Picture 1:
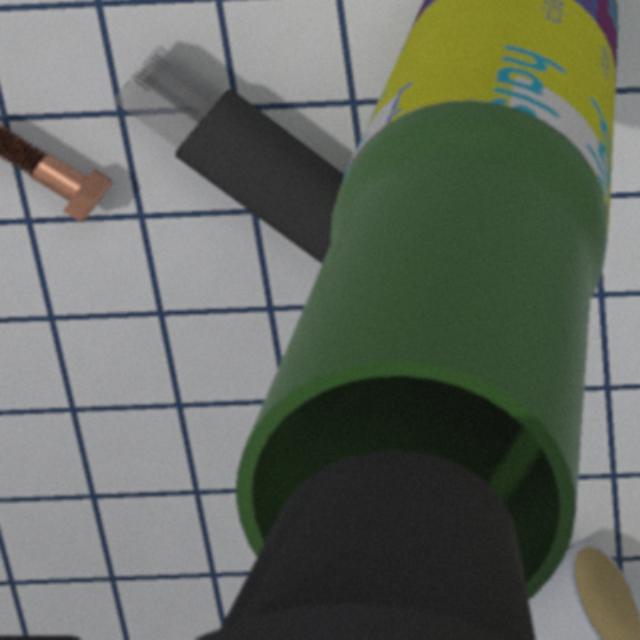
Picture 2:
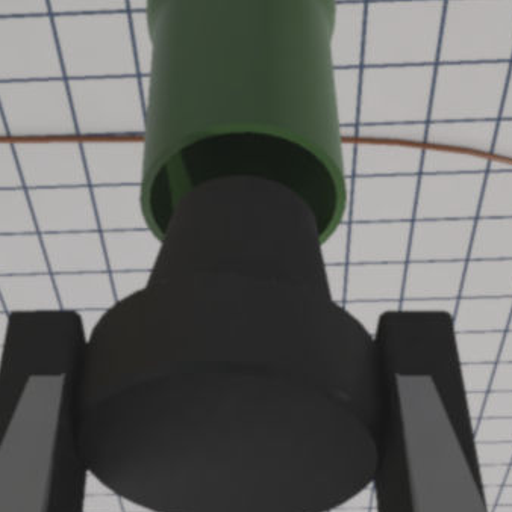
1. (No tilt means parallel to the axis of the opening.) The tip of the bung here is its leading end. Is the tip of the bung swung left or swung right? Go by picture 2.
It's swung right.

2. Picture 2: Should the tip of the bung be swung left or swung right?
It should be swung left.
